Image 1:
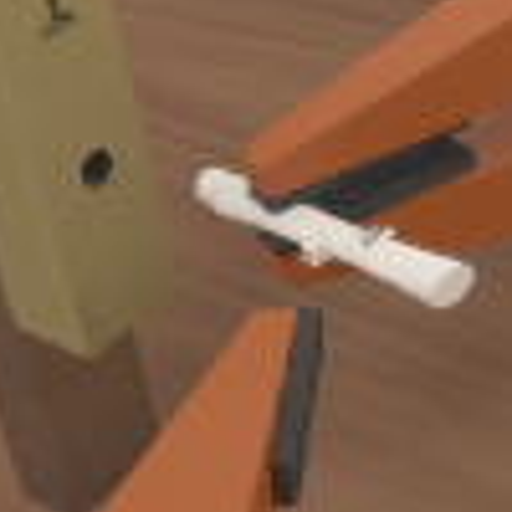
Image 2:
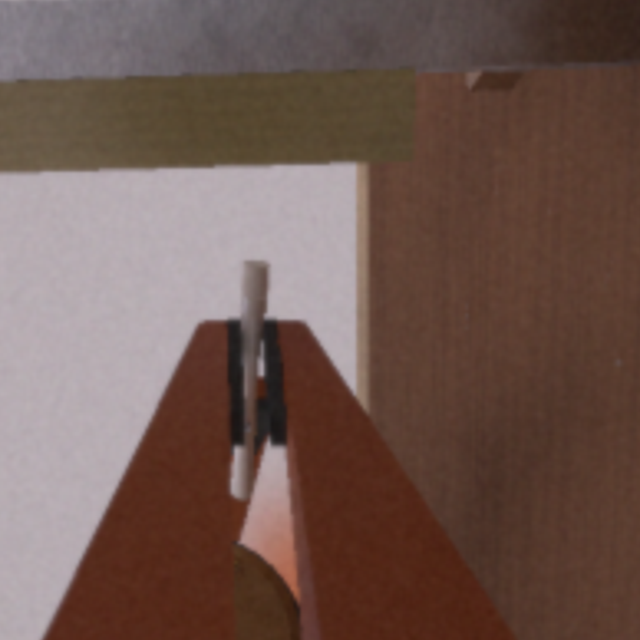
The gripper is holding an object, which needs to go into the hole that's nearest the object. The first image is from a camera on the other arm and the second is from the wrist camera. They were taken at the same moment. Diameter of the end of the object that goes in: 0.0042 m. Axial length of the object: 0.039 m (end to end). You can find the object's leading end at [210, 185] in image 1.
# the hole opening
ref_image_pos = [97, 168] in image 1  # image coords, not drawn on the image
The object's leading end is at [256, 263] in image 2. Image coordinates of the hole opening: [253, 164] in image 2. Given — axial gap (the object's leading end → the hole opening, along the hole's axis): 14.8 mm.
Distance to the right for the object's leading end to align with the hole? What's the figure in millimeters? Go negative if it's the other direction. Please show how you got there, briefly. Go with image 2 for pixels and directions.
Tip at [256, 263], hole at [253, 164]
Gap along the axis ≈ 14.8 mm
Pushed straight in, it lands at [254, 165]
Its miss has a component of 0.5 px to the right
Scale that way ≈ 6.63 px/mm
Offset = 0.5 / 6.63 = 0.1 mm
Answer: -0.1

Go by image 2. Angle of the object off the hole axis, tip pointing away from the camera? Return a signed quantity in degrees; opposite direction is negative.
-8

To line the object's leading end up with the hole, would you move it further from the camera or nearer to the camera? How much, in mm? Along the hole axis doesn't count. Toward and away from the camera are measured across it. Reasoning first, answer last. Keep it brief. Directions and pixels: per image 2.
Image 2: tip at [256, 263], hole at [253, 164]
Image 1: tip at [210, 185], hole at [97, 168]
Let g be the gap along the axis, d the offset away from image 2's camera, and s the offset to the right in image 2
s ≈ 0.1 mm
In image 2 it looks 14.9 mm out along the axis: 1.0 g - 0.04 d = 14.9
In image 1 it looks -2.6 mm across the axis (down is positive): 0.72 d + 0.69 s = -2.6
Solving: g = 14.8 mm, d = -3.7 mm
Answer: further, 3.7 mm

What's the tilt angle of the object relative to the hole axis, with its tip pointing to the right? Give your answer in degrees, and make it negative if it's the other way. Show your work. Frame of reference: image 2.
Tip at [256, 263]
30 mm back along its center line: [245, 442]
If it were straight, that would be at [259, 452]
The difference has a component of 14.4 px to the left
At about 6.27 px/mm, that's 14.4 / 6.27 = 2.3 mm
Its tail end leans asin(2.3 / 30) = 4° that way, so its tip points to the right
Answer: 4
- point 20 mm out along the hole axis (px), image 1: [222, 213]
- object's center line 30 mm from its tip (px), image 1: [391, 261]
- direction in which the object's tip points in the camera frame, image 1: [-0.72, -0.31, 0.62]
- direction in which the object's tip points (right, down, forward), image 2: [0.04, -0.95, -0.32]
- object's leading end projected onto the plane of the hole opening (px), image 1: [118, 153]

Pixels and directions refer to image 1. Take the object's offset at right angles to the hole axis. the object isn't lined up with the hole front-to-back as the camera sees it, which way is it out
back, away from the camera

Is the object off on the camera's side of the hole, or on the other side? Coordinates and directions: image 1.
the other side

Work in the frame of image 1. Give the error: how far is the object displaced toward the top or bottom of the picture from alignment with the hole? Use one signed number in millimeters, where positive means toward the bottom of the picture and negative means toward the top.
-2.5 mm

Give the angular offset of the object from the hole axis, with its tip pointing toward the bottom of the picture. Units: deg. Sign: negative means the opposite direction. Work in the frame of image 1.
-2
